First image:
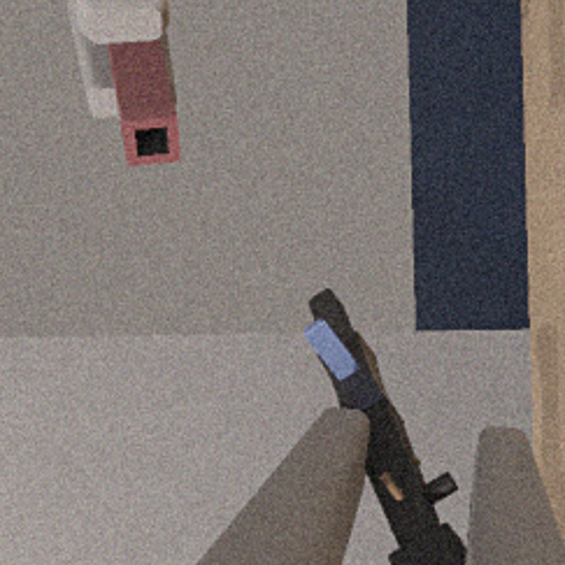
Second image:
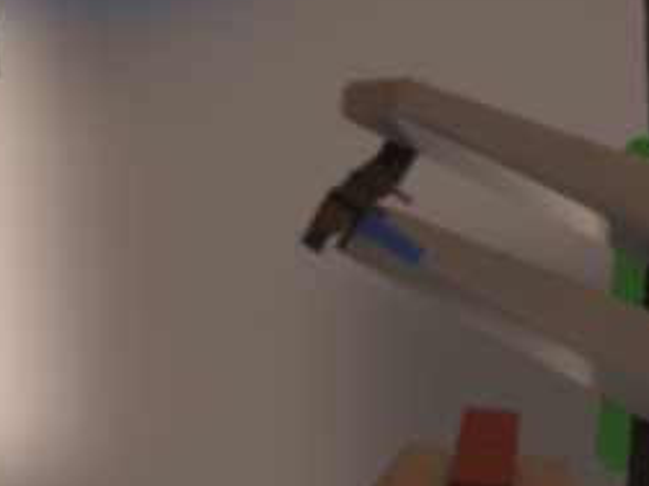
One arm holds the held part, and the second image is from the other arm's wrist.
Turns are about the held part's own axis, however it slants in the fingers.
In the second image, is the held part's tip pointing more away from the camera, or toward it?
toward
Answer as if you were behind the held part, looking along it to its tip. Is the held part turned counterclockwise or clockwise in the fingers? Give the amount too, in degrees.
counterclockwise, 30°
